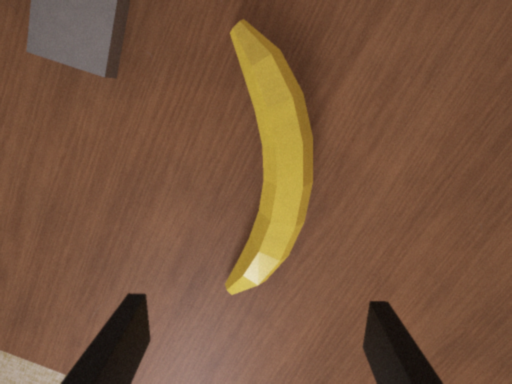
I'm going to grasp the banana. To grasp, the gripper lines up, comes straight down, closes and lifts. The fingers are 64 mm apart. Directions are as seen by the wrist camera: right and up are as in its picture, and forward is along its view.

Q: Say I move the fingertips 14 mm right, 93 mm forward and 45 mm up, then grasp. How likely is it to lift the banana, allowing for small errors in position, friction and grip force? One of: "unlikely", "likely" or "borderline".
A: borderline

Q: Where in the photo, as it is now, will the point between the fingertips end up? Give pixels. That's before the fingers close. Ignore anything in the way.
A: (280, 180)

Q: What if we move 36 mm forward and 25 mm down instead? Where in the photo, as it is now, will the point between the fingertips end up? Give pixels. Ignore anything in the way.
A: (256, 346)

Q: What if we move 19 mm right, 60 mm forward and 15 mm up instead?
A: (295, 239)

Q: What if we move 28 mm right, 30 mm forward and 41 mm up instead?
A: (329, 185)
